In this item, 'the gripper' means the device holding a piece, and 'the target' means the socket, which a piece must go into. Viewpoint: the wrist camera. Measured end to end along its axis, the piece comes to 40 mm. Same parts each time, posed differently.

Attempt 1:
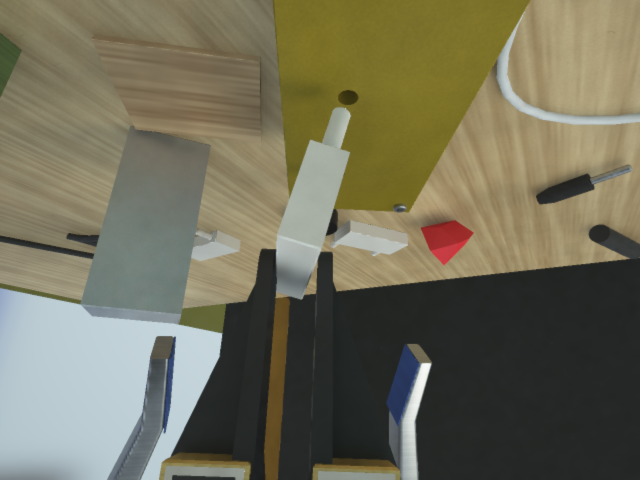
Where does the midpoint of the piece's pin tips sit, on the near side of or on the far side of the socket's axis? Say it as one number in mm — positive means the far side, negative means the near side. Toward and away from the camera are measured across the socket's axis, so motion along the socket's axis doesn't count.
-3

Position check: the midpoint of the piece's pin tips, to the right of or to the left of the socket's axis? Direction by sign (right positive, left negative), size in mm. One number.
-3

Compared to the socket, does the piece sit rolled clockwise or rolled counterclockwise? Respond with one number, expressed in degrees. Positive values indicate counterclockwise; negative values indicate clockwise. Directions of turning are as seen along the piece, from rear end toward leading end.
-5
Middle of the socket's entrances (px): [341, 141]
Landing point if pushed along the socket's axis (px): [331, 135]
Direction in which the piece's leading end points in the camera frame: [0.27, -0.89, 0.37]

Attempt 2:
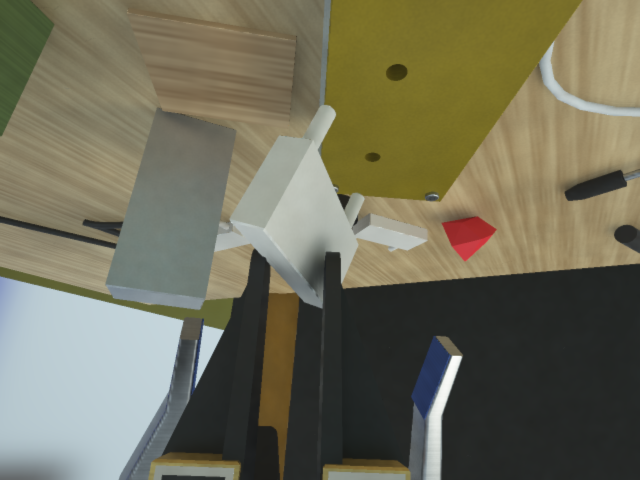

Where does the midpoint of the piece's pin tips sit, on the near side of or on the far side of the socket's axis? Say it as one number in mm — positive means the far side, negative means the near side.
+2

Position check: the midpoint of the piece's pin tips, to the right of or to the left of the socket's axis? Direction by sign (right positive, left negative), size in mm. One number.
-11

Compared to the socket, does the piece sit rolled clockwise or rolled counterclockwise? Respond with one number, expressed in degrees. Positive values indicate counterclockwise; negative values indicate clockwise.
+21
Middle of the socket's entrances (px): [382, 121]
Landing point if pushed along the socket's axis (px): [347, 125]
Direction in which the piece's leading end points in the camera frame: [0.40, -0.84, 0.36]

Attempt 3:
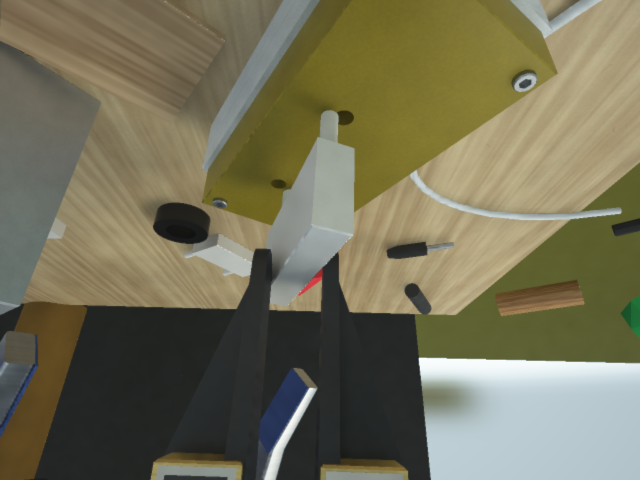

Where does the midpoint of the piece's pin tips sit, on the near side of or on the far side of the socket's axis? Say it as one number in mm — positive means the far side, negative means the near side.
0

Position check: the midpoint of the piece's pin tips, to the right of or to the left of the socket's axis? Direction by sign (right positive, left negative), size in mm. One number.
0

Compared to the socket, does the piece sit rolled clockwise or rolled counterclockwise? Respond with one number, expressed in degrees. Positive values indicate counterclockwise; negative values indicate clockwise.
+13
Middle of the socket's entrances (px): [307, 154]
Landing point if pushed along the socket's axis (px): [307, 155]
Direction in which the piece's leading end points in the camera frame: [0.05, -0.87, 0.49]

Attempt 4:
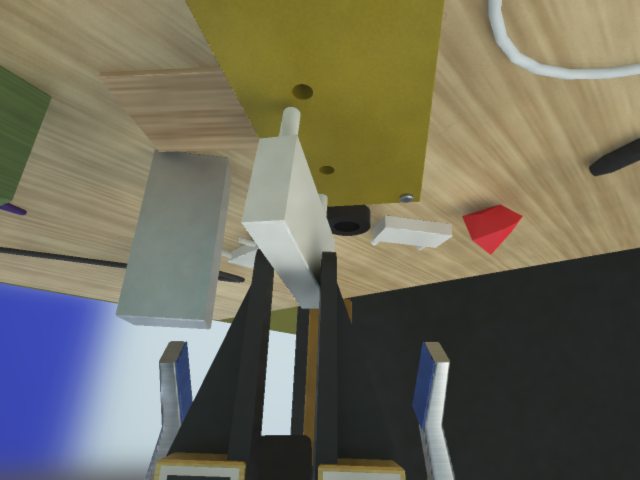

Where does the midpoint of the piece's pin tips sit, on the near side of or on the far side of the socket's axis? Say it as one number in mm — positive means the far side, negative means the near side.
+5

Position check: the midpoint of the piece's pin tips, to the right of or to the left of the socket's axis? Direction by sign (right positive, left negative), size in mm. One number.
-2

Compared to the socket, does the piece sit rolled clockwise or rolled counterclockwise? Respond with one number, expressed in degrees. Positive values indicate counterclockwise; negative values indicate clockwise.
+2
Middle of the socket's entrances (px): [316, 136]
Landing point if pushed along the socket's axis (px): [309, 145]
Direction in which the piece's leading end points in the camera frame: [0.08, -0.86, 0.50]

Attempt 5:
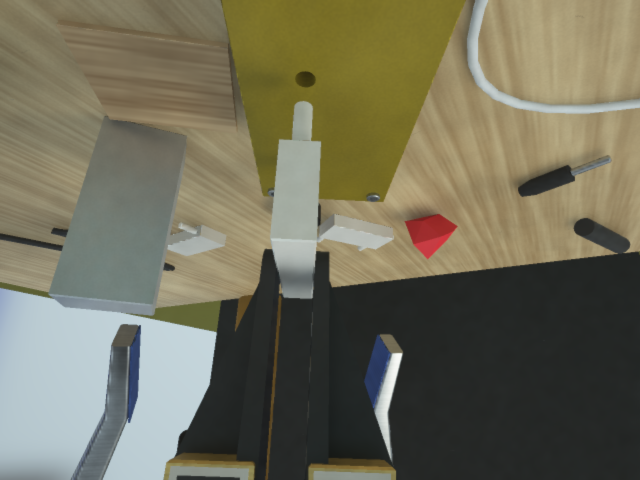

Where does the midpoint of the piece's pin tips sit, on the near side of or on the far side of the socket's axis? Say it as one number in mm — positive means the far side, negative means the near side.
0

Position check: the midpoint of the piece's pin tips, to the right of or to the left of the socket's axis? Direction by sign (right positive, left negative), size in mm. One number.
0

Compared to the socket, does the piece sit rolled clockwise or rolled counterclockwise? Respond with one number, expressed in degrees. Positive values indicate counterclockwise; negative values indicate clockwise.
0
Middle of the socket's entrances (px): [305, 126]
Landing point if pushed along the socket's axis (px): [305, 126]
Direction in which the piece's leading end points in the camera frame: [0.04, -0.93, 0.38]

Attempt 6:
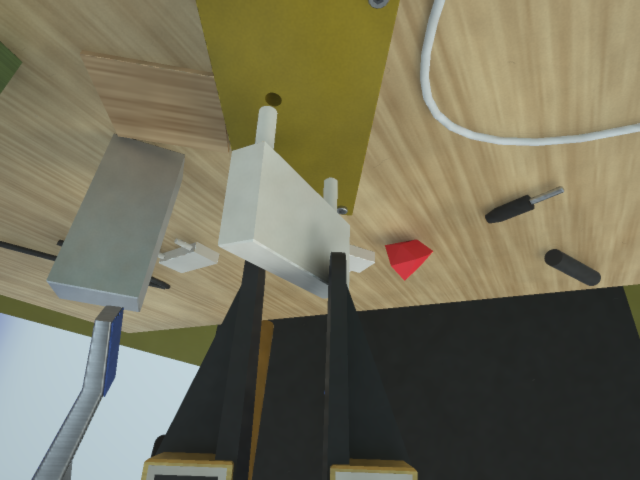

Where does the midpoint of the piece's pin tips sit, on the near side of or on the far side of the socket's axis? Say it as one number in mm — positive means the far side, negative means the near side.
-20

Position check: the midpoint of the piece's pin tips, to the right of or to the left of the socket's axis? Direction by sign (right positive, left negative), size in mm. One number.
+9

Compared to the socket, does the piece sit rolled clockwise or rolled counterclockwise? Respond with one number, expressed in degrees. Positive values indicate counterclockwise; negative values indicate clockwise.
+29
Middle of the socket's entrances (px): [276, 140]
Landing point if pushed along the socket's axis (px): [310, 104]
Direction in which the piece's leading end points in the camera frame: [0.04, -0.93, 0.38]

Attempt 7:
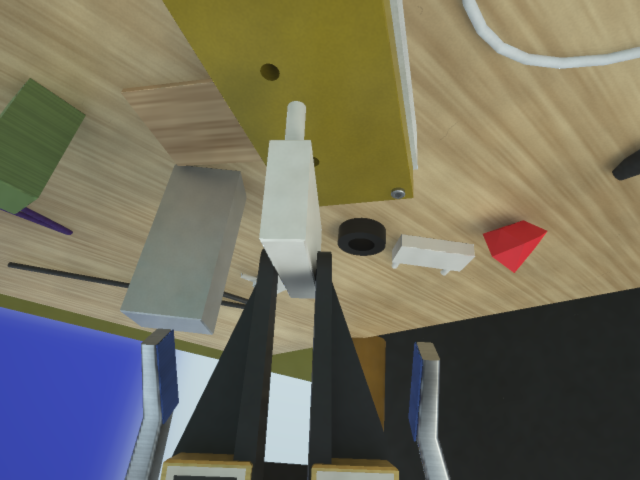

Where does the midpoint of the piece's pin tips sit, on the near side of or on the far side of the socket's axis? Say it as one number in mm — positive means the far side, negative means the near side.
-2

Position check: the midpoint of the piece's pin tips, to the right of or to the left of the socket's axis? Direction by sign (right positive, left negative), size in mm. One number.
+5

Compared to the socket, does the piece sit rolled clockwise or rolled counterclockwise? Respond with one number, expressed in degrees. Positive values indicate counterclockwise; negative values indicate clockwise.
-15
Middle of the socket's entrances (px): [293, 122]
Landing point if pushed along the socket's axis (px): [308, 120]
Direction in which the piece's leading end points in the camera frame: [0.04, -0.93, 0.38]
